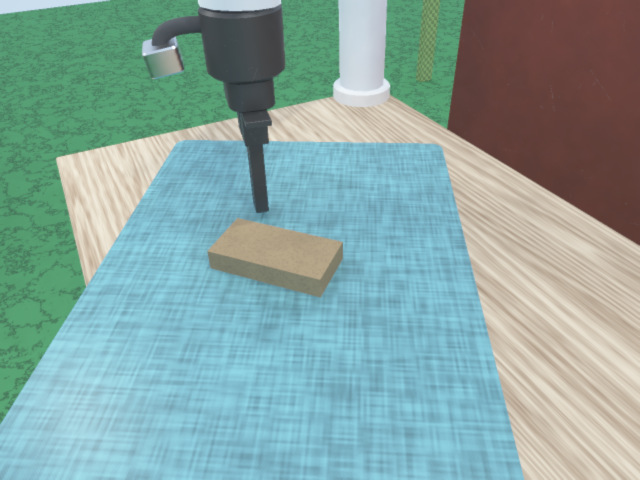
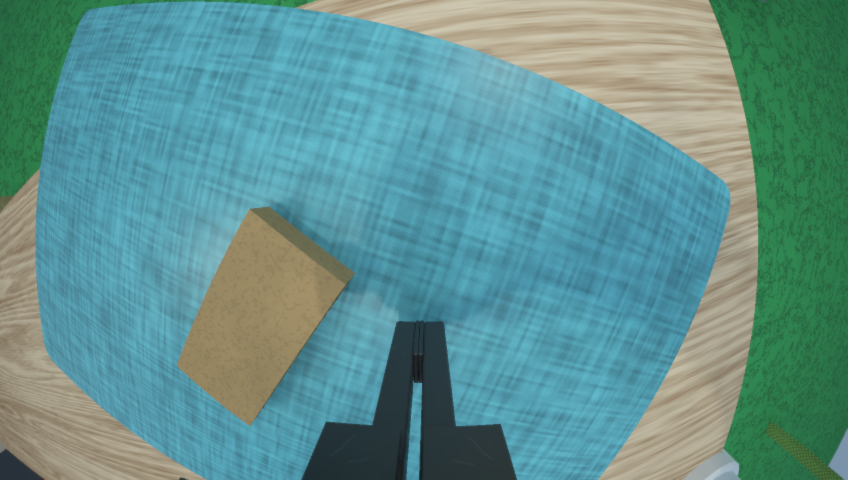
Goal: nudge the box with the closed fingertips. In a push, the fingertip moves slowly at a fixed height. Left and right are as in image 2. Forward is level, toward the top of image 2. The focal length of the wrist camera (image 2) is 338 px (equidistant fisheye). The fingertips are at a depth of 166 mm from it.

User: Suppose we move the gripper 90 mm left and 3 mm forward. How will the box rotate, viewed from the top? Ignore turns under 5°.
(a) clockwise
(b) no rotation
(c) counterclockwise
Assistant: c

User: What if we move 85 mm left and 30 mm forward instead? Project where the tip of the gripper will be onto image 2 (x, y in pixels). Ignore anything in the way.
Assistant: (258, 272)

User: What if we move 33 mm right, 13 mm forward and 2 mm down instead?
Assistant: (485, 308)

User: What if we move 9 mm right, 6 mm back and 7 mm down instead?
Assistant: (437, 338)
